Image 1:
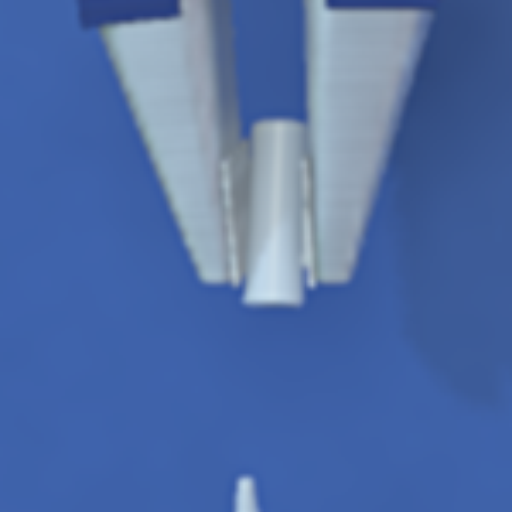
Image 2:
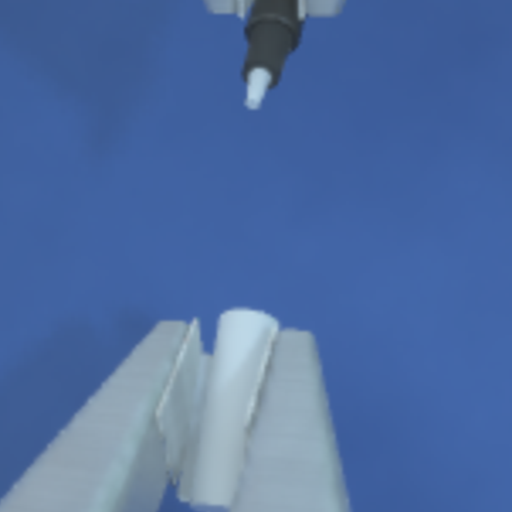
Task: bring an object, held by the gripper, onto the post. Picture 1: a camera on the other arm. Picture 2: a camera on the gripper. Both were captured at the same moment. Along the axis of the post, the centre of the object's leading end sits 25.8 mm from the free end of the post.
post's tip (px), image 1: (246, 480)
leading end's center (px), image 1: (273, 304)
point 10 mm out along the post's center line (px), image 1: (244, 419)
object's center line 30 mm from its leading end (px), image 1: (279, 145)
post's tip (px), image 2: (252, 104)
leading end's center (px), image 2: (250, 321)
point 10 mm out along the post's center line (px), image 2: (240, 147)
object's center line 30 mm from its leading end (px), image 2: (225, 490)
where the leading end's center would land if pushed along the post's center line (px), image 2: (275, 205)
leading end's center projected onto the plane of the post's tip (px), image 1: (274, 439)
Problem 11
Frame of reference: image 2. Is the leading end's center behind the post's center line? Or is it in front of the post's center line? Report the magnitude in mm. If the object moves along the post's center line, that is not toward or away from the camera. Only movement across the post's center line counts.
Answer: behind, 25.4 mm
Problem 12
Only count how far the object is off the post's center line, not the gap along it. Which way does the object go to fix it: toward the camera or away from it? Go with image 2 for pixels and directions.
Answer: Toward the camera, 25.4 mm.
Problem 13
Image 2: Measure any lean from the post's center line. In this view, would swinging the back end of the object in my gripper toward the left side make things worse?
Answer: No
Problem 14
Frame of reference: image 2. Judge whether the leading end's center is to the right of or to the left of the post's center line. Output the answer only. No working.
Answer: right
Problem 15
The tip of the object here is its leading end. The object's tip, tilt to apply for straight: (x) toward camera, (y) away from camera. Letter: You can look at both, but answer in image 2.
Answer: y
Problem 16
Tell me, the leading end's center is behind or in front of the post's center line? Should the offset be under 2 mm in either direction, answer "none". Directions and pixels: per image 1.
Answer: behind
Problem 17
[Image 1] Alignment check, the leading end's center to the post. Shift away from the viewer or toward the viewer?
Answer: toward
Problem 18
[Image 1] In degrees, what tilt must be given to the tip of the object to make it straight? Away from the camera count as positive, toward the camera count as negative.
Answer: +9°
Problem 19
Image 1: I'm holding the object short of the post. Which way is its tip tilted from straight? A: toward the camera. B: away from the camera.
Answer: A
